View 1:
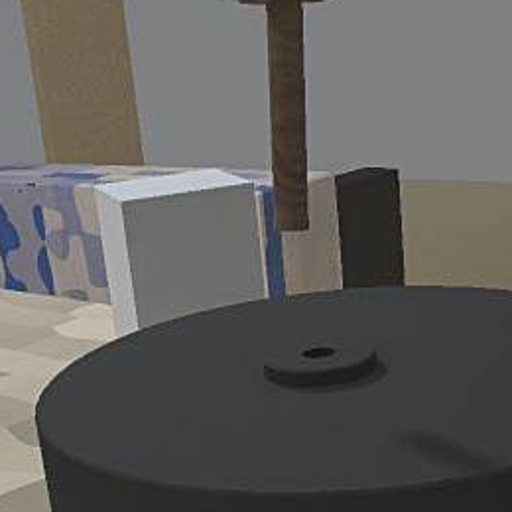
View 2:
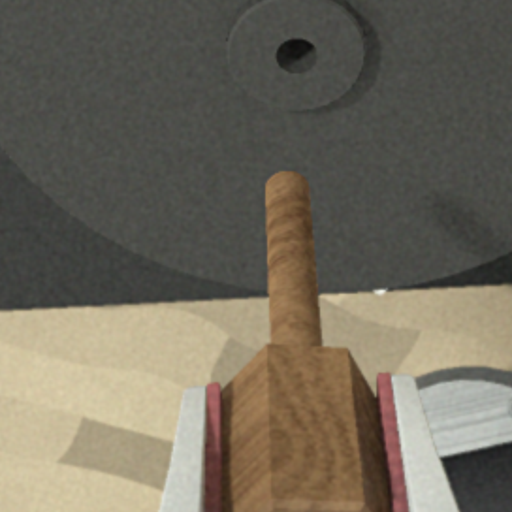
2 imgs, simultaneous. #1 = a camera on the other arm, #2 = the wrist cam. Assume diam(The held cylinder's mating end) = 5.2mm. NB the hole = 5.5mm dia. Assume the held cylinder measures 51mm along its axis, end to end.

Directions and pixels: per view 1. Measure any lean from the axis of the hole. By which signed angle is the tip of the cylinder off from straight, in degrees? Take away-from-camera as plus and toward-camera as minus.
-3°

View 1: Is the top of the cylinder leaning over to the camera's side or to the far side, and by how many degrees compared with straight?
To the far side, 3 degrees.

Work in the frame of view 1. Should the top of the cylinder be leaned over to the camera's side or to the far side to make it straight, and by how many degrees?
To the camera's side, 3 degrees.

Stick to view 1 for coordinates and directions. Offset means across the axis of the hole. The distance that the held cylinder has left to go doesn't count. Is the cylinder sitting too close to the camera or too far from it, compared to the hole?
Too close

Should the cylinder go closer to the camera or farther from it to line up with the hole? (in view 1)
Farther

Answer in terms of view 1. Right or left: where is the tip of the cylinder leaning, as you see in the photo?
left

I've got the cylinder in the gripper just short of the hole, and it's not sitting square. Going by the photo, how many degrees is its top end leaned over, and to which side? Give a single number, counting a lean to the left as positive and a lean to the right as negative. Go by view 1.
-3°

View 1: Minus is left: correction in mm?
3 mm

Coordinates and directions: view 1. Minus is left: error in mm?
-3 mm

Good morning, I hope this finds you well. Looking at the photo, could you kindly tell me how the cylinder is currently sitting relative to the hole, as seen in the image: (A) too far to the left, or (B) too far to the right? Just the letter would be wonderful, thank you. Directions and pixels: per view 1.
A
